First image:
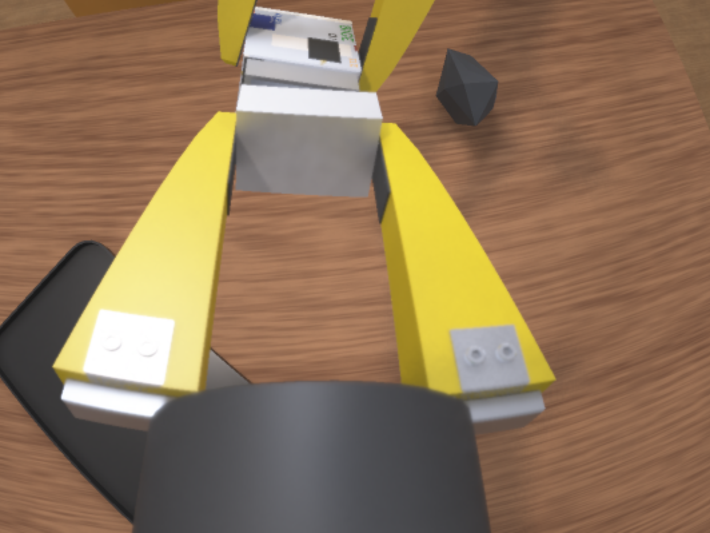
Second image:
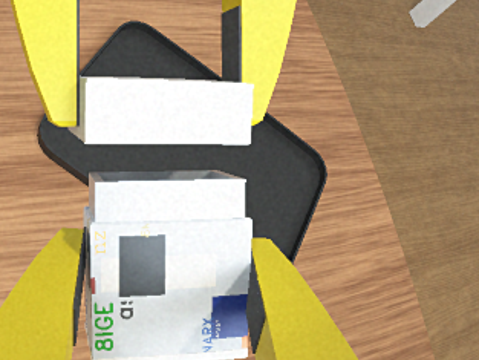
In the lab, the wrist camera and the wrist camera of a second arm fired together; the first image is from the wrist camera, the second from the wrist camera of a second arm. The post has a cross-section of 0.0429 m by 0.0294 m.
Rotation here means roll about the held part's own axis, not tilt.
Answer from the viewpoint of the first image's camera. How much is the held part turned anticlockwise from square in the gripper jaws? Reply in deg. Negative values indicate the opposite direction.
1
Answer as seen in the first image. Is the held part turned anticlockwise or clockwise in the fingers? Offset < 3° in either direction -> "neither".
neither
